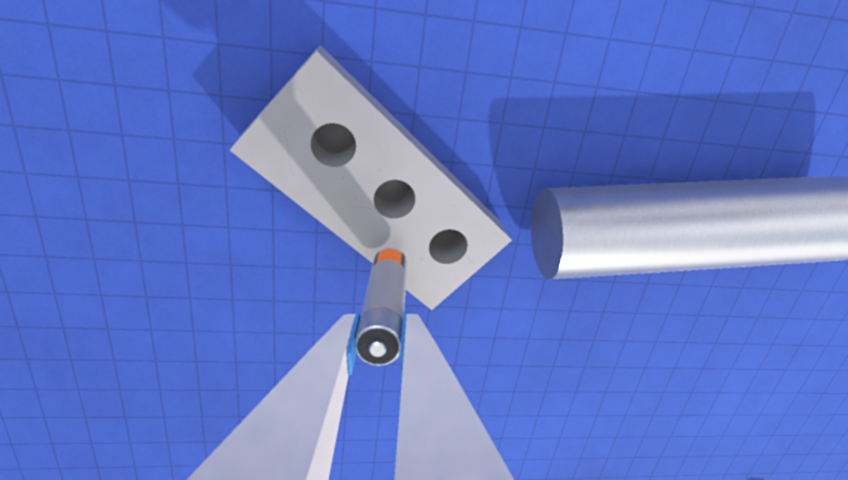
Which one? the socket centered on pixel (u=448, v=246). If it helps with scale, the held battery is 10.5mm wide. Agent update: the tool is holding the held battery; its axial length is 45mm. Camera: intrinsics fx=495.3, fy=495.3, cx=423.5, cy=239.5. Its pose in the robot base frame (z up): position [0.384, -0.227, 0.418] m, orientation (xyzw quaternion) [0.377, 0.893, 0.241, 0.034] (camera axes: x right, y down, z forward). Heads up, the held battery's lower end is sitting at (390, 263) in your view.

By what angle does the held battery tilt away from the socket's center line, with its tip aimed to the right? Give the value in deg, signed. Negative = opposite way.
+6
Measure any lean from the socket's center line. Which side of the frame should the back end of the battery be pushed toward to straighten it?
Right
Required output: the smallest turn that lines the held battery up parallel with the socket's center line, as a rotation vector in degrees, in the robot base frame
[-8, -2, 0]
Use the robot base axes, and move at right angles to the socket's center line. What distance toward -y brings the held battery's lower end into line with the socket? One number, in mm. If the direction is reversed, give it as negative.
-12.2
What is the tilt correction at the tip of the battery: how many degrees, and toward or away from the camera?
6° toward the camera
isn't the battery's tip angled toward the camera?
no
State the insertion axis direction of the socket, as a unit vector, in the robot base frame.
[0.00, 0.00, -1.00]
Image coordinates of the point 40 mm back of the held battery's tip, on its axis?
(379, 337)
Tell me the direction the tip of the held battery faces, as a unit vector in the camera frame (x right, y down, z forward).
[0.00, -0.38, 0.92]
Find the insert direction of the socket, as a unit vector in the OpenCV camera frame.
[-0.12, -0.46, 0.88]
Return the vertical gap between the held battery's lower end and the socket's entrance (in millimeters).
5.8 mm
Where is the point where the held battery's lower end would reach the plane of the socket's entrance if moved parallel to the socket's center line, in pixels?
(389, 254)
